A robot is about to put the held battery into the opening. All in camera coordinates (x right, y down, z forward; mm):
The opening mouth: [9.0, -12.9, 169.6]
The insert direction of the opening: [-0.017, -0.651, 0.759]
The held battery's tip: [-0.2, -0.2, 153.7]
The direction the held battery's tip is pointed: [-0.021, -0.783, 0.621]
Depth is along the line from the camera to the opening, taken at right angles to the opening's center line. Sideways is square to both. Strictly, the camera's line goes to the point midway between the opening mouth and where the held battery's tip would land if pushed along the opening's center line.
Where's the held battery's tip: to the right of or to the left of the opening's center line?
Left
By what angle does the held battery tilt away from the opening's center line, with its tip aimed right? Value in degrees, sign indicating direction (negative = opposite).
0
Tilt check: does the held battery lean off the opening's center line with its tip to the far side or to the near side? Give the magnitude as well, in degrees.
11° to the near side
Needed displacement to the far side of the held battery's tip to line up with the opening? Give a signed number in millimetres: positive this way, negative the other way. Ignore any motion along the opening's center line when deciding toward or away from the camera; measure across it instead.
1
